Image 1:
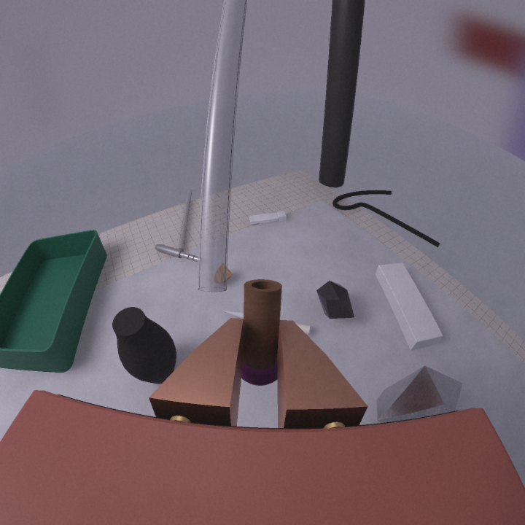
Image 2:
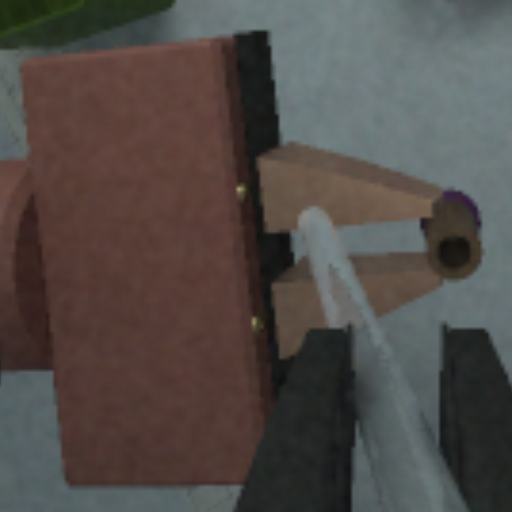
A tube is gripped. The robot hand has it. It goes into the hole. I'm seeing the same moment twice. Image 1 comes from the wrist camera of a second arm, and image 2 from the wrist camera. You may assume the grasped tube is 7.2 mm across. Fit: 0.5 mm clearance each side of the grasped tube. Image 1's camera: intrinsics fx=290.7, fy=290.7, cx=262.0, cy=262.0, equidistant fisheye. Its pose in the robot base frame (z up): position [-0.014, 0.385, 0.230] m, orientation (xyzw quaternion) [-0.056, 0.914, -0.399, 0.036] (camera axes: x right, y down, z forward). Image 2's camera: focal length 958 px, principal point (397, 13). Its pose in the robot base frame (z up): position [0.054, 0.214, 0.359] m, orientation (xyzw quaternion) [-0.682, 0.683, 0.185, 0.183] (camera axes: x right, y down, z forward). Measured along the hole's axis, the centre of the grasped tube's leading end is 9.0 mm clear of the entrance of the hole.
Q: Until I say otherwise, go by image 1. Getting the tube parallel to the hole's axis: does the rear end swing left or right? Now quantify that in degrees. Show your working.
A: Tip at (211, 289)
50 mm back along its center line: (223, 95)
If it were straight, that would be at (217, 80)
The difference has a component of 4.1 px right
At about 4.06 px/mm, that's 4.1 / 4.06 = 1.0 mm
Its rear end leans asin(1.0 / 50) = 1° that way, so its tip points left
Final answer: 1° left
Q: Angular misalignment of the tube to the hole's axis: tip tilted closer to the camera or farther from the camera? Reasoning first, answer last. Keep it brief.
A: If it were straight, the tube would be seen about 70° from end-on
It's seen about 81° from end-on
Its rear end leans 81 - 70 = 11° farther from the camera, so its tip points closer to the camera
Final answer: closer
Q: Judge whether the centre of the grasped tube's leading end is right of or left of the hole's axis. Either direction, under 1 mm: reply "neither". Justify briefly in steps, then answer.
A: Tip at (211, 289), hole at (263, 285)
Gap along the axis ≈ 9.0 mm
Pushed straight in, it lands at (212, 322)
Its miss has a component of 48.6 px left
Scale that way ≈ 3.31 px/mm
Offset = 48.6 / 3.31 = 14.7 mm
Final answer: left
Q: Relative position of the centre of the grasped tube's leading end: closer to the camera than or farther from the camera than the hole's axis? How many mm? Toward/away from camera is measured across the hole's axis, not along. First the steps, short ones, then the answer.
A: Image 1: tip at (211, 289), hole at (263, 285)
Image 2: tip at (314, 222), hole at (454, 252)
Let g be the gap along the axis, d the offset away from image 1's camera, and s the offset to the right in image 1
s ≈ -14.7 mm
In image 1 it looks -1.6 mm out along the axis: 0.95 g + 0.32 d + 0.02 s = -1.6
In image 2 it looks -31.1 mm across the axis (right is positive): 1.0 d + 0.06 s = -31.1
Solving: g = 8.8 mm, d = -30.2 mm
Final answer: 30.2 mm closer
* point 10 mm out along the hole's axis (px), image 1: (264, 257)
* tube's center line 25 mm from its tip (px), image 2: (323, 246)
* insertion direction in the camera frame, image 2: [0.03, 0.00, 1.00]
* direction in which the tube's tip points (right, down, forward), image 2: [-0.16, 0.02, 0.99]
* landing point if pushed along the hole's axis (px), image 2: (318, 214)
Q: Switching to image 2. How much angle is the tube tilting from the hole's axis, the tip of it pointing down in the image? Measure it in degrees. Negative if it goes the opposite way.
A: 1
